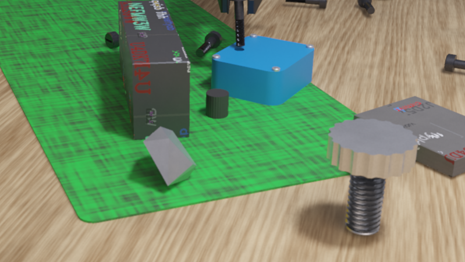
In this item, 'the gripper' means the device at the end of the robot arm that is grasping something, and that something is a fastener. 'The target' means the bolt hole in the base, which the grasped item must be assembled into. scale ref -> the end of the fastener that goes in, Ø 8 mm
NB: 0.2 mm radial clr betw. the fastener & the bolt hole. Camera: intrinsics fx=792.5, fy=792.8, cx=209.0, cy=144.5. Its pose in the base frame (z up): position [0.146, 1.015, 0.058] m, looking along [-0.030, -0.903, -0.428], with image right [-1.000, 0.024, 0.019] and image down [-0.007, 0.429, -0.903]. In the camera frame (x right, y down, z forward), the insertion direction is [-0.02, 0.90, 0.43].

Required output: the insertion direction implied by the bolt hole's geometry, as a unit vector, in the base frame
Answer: [0.00, 0.00, -1.00]

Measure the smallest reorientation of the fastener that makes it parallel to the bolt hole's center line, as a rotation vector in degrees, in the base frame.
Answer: [-6, -4, 0]

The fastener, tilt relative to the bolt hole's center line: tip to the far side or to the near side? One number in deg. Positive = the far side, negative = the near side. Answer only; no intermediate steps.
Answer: -6

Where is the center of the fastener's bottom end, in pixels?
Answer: (240, 45)

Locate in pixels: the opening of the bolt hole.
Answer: (239, 49)

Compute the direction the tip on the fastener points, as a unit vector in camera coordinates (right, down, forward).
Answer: [0.05, 0.94, 0.33]

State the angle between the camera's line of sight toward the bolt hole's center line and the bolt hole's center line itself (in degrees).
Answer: 72°

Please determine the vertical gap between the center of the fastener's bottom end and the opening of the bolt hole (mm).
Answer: 2.7 mm

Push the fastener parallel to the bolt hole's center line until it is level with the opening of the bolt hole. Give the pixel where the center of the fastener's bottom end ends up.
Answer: (240, 48)
